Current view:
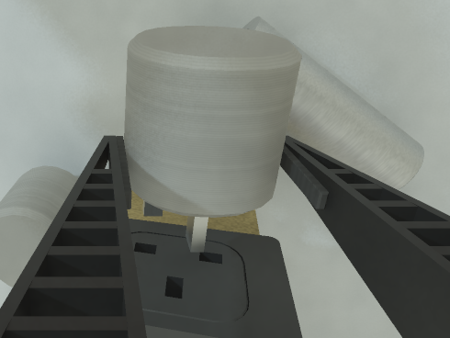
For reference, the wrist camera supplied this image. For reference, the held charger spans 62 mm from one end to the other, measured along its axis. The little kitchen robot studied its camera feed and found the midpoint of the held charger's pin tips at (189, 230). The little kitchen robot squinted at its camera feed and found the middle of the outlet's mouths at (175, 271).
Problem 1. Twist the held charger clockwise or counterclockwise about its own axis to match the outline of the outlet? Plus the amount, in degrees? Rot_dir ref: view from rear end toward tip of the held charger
Clockwise, 13°
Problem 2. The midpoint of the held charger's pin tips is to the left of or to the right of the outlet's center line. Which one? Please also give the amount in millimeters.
Right, 3.0 mm
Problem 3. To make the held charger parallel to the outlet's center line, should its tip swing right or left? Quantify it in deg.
0°
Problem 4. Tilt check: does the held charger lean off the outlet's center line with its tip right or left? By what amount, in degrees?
0°
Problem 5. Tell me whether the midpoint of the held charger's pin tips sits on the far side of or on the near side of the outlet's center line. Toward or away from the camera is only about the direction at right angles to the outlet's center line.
Far side
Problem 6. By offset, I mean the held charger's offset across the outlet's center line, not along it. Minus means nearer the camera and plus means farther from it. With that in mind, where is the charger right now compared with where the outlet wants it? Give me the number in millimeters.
+7.7 mm
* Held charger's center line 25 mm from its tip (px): (197, 162)
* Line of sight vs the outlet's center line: 51°
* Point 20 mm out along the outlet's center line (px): (180, 218)
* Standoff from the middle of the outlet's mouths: 10.8 mm
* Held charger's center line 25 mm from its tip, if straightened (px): (196, 161)
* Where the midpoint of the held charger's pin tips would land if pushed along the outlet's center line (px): (186, 257)
